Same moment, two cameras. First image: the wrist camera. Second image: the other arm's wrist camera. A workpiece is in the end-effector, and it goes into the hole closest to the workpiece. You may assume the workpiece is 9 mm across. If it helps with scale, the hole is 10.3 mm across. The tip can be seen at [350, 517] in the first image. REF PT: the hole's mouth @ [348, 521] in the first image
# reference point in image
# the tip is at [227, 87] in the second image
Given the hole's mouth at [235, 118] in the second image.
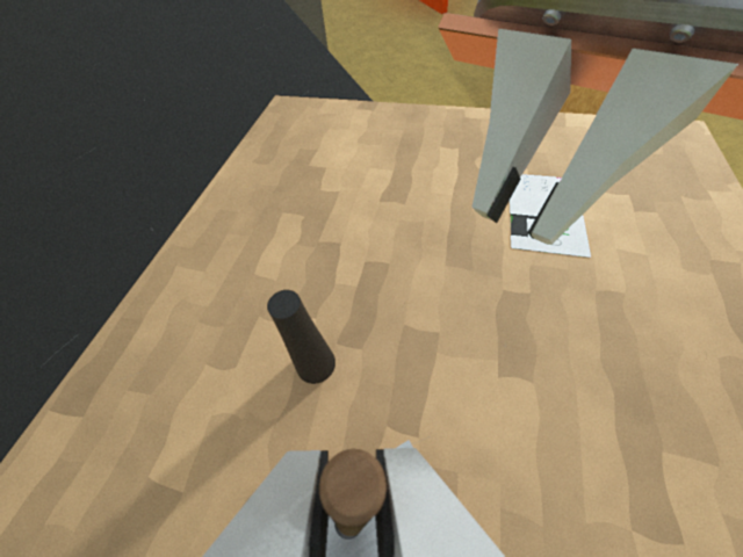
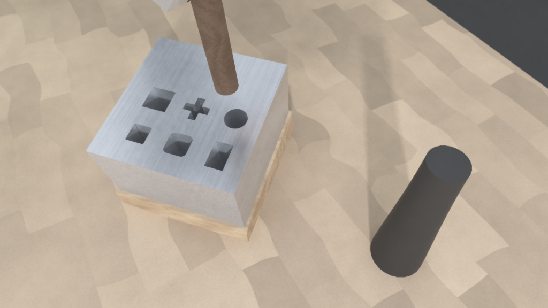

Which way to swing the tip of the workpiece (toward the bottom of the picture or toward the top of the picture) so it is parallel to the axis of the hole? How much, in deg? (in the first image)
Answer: 0°

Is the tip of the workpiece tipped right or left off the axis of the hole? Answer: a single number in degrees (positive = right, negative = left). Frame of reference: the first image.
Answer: 0

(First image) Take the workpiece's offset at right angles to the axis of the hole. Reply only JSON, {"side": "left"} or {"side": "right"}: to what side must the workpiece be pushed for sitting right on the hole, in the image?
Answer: {"side": "left"}

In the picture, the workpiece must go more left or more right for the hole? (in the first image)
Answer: More left

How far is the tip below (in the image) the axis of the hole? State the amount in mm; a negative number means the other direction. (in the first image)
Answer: +0.1

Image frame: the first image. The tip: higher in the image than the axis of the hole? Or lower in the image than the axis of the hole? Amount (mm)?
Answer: 0.1 mm lower
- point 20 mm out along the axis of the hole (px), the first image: [348, 517]
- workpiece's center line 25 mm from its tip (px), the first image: [351, 511]
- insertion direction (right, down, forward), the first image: [-0.05, 0.62, 0.78]
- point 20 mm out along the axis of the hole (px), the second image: [229, 88]
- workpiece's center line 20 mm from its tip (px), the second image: [218, 49]
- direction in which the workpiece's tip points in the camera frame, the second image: [0.05, 0.50, 0.87]
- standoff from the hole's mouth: 21.1 mm
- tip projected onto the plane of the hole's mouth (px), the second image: [234, 119]
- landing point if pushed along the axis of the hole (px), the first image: [351, 521]

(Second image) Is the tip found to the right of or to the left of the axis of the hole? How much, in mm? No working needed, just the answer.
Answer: 0.7 mm left
